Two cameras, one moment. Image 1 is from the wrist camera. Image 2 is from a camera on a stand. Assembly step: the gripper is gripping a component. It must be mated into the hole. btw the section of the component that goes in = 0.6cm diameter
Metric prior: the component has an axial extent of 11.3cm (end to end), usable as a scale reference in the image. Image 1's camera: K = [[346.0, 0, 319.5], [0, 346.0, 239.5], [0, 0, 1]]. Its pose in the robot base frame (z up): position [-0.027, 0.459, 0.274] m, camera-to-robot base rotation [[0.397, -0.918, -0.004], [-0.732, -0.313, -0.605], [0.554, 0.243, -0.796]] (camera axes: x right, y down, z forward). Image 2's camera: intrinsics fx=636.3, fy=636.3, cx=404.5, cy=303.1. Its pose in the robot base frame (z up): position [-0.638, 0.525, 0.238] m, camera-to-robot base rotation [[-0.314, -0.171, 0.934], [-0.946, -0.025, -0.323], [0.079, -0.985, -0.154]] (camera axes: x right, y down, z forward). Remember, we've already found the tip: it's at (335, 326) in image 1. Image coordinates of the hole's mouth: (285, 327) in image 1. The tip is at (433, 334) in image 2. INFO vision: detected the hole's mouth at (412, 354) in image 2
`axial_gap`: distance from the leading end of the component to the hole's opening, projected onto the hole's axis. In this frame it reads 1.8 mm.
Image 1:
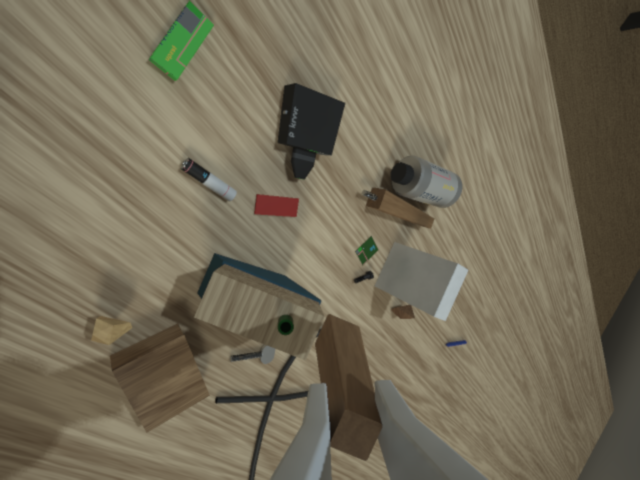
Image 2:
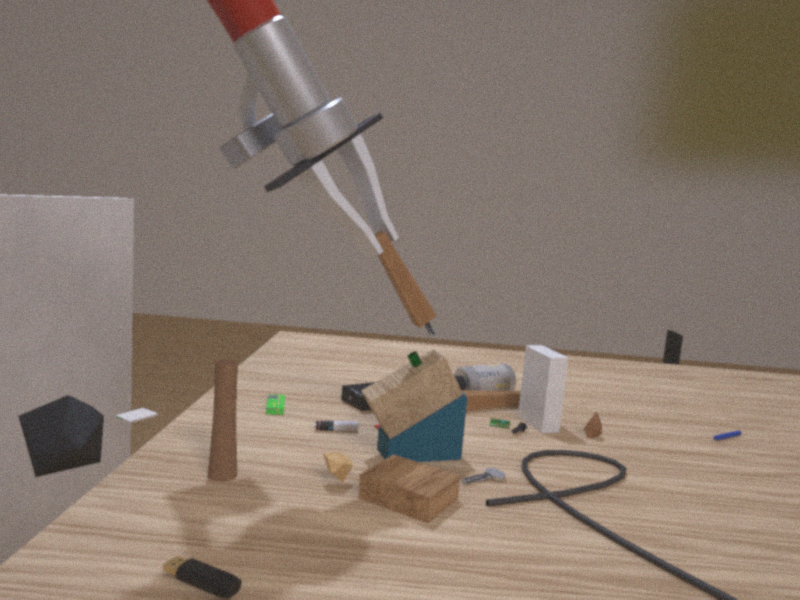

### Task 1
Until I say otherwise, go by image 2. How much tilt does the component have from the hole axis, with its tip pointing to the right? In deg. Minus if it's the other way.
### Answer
4
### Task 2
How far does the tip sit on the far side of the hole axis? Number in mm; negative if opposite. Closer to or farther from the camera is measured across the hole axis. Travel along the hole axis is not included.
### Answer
18.4
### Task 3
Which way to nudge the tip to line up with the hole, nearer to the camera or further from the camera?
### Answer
nearer
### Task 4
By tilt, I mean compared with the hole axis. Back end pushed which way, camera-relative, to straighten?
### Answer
Away from the camera.
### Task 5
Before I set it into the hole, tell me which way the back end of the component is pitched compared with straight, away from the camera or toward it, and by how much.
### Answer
Toward the camera by 3°
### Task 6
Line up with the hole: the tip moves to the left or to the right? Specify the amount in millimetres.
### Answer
26.2 mm left
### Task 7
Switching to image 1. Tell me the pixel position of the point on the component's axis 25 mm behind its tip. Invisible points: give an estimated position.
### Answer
(338, 340)
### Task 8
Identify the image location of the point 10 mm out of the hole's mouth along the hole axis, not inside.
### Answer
(285, 332)
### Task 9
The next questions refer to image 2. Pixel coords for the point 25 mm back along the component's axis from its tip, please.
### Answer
(421, 313)
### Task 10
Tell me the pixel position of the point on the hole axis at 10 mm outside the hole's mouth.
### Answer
(407, 345)
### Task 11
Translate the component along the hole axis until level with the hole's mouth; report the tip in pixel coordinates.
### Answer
(433, 335)
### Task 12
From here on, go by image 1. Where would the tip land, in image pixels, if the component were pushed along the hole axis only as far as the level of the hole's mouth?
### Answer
(335, 326)
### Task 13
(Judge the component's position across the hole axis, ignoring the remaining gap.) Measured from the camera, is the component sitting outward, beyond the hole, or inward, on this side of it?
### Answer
Outward
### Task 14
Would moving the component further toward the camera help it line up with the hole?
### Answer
Yes
